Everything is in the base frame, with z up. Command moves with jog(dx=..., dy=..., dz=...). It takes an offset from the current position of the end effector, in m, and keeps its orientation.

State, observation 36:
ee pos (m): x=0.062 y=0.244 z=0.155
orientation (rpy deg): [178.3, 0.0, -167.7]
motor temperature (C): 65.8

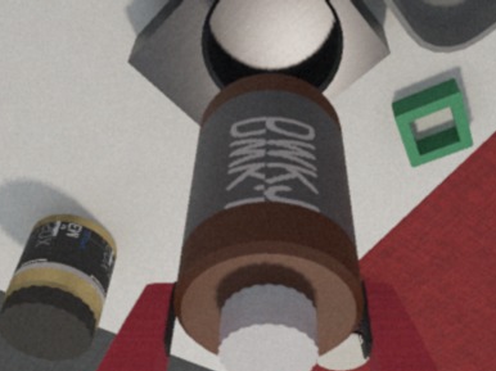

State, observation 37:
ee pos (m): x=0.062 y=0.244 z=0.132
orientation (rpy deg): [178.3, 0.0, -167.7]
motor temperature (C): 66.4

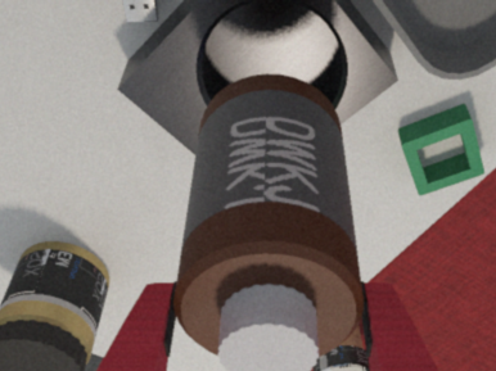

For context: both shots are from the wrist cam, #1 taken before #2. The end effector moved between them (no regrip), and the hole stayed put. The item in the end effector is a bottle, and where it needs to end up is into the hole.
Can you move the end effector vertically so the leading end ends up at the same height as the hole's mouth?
jog(dx=0.000, dy=0.000, dz=-0.040)

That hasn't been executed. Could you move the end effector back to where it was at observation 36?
jog(dx=0.000, dy=0.000, dz=0.023)
